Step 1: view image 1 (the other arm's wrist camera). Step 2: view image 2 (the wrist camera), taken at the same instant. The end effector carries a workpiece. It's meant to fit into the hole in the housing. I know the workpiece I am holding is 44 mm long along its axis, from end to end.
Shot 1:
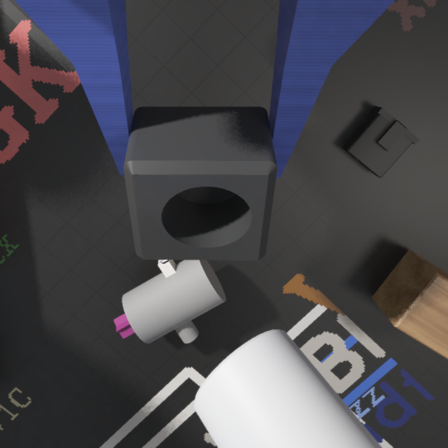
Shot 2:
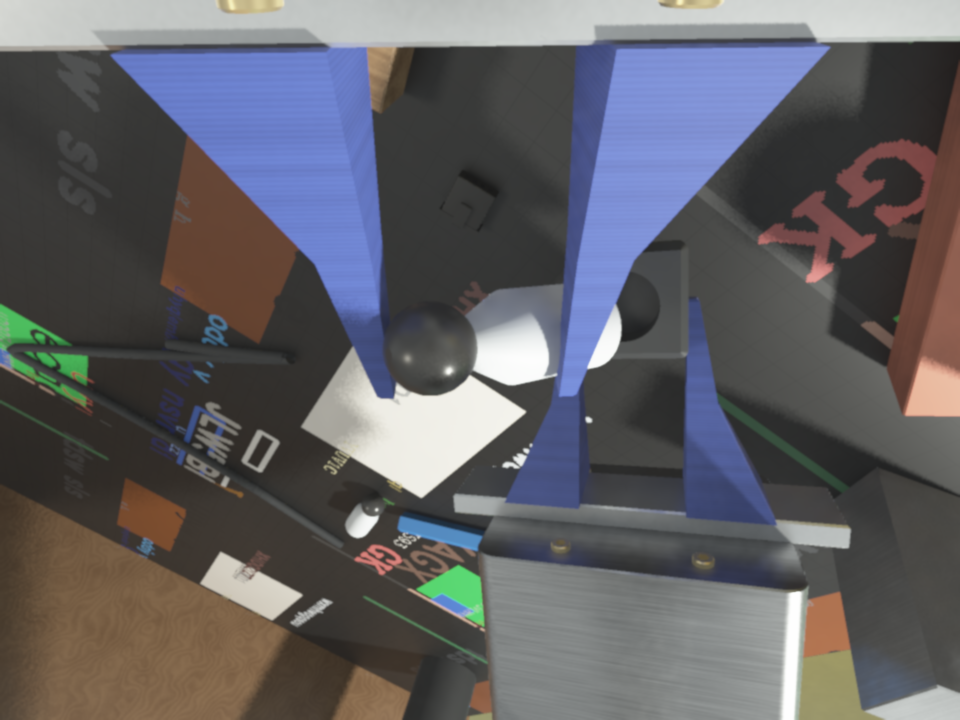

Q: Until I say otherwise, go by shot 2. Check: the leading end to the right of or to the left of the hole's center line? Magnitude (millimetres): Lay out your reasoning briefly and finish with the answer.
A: Leading end at [588, 324], hole at [622, 307]
Gap along the axis ≈ 27.5 mm
Pushed straight in, it lands at [602, 305]
Its miss has a component of 20.4 px left
Scale that way ≈ 4.3 px/mm
Offset = 20.4 / 4.3 = 4.7 mm
Answer: 4.7 mm left
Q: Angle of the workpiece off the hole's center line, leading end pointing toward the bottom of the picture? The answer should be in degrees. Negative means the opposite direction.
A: 0
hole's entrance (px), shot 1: [206, 219]
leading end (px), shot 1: [240, 368]
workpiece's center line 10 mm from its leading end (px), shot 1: [287, 434]
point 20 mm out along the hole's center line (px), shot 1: [206, 317]
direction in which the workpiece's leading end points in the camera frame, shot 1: [-0.55, -0.57, 0.61]
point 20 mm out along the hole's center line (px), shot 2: [616, 321]
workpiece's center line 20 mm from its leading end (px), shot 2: [509, 336]
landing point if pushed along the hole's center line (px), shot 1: [231, 221]
